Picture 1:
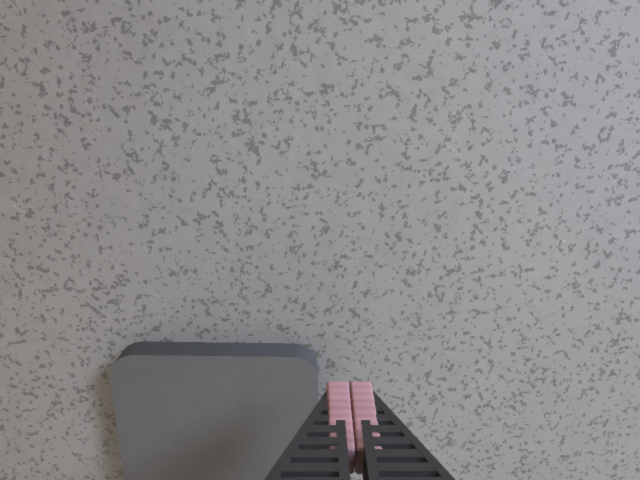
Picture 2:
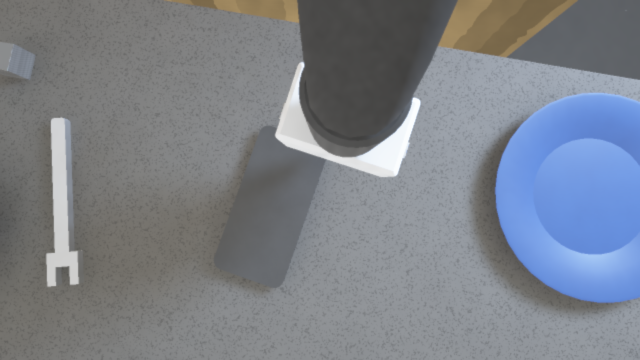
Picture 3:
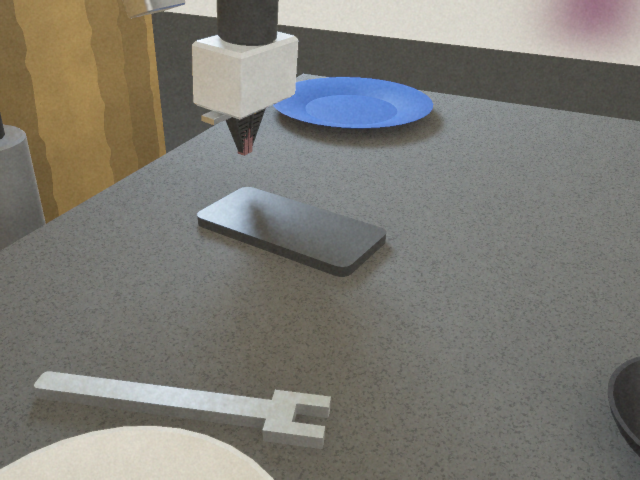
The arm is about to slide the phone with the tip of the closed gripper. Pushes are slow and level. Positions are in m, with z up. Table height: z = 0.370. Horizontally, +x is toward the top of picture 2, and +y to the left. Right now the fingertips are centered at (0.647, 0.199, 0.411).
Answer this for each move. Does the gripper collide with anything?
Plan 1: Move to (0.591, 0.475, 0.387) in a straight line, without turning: No
